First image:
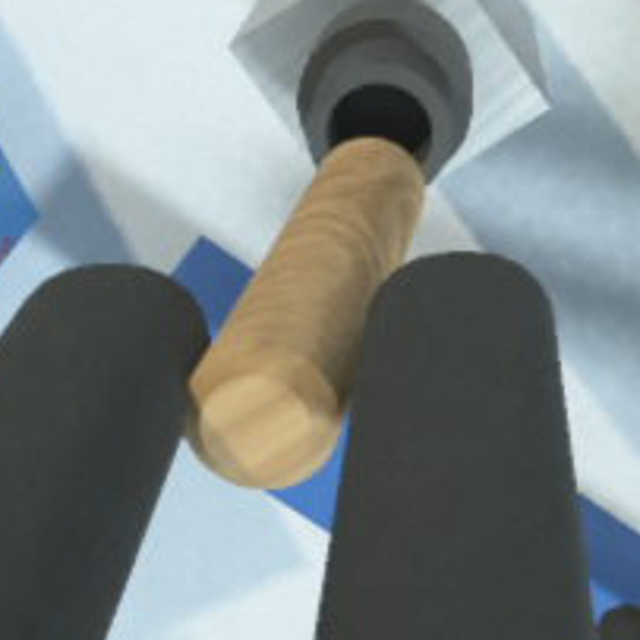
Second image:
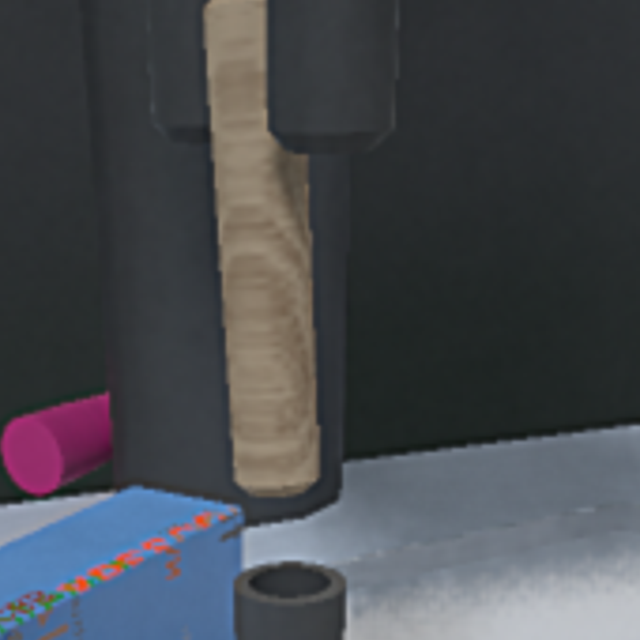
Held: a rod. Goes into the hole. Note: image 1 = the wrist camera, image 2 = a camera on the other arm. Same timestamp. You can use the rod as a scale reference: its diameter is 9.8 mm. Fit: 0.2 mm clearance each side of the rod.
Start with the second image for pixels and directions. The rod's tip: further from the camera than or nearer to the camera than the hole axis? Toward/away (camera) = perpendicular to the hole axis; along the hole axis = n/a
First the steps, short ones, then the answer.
The second image: tip at [277, 489], hole at [289, 582]
The first image: tip at [372, 186], hole at [379, 134]
Let g be the gap along the axis, d the offset away from the second image's camera, and s the offset to the right in the second image
s ≈ -1.4 mm
In the second image it looks 10.8 mm out along the axis: 0.93 g + 0.37 d = 10.8
In the first image it looks 0.3 mm across the axis (right is positive): -0.93 d + 0.37 s = 0.3
Solving: g = 12.0 mm, d = -0.9 mm
=> Nearer
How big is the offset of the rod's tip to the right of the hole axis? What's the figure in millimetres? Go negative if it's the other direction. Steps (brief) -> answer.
Tip at [277, 489], hole at [289, 582]
Gap along the axis ≈ 12.0 mm
Pushed straight in, it lands at [277, 584]
Its miss has a component of 11.7 px to the left
Scale that way ≈ 8.16 px/mm
Offset = 11.7 / 8.16 = 1.4 mm
=> -1.4
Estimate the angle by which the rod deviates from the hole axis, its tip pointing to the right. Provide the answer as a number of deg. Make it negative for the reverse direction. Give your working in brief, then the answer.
Tip at [277, 489]
30 mm back along its center line: [263, 214]
If it were straight, that would be at [276, 215]
The difference has a component of 14.0 px to the left
At about 9.36 px/mm, that's 14.0 / 9.36 = 1.5 mm
Its back end leans asin(1.5 / 30) = 3° that way, so its tip points to the right
=> +3
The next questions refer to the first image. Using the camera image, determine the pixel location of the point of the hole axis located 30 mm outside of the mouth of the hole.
[360, 231]
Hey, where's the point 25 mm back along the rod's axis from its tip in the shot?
[326, 281]
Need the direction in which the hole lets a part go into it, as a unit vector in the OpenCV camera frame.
[-0.08, -0.24, 0.97]
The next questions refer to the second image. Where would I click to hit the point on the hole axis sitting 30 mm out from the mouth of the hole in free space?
[290, 330]
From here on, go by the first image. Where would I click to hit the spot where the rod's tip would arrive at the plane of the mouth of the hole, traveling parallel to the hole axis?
[379, 150]
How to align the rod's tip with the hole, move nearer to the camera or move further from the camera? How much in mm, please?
1.7 mm nearer
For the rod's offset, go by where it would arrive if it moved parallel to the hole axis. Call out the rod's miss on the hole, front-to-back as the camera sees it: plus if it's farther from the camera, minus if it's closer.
+1.7 mm
